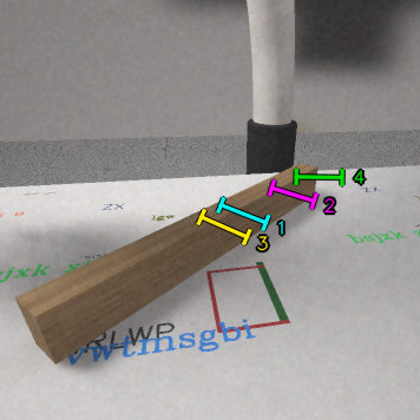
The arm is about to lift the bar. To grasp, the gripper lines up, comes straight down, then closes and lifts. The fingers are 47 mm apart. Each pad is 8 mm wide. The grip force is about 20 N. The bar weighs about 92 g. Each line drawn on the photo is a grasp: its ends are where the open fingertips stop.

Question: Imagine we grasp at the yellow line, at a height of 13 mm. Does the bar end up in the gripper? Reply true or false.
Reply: true
